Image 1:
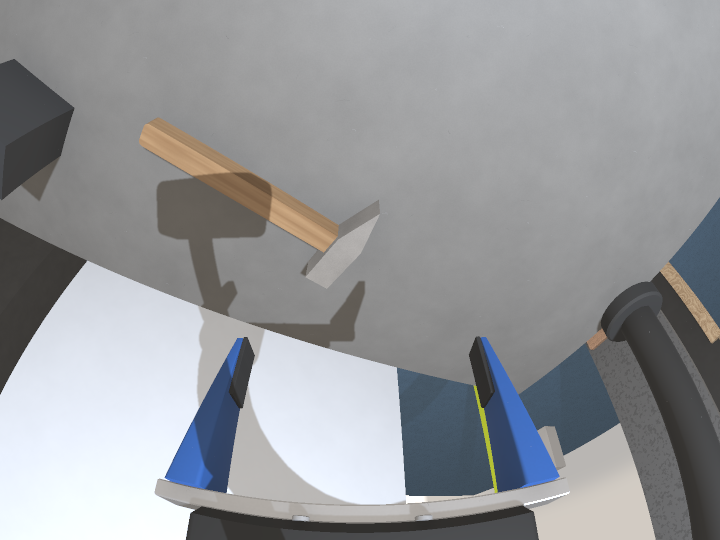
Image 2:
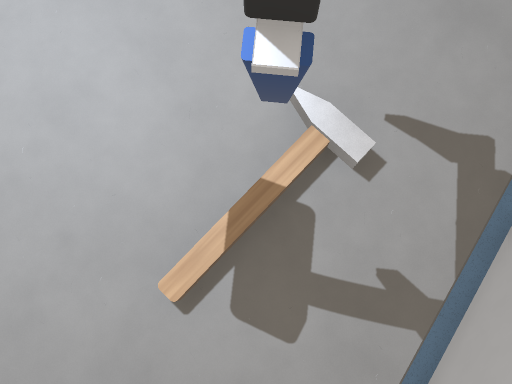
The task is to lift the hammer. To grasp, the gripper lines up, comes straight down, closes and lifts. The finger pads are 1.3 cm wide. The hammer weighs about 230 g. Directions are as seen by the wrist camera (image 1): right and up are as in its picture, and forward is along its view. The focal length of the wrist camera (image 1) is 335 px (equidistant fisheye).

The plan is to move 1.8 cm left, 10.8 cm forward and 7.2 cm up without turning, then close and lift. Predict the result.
A finger hits the hammer on the way in.

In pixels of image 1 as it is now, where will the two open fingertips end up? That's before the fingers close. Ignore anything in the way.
(274, 216) and (398, 214)

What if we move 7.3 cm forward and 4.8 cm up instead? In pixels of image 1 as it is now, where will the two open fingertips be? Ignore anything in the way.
(287, 243) and (434, 243)

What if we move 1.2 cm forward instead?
(259, 340) and (463, 339)
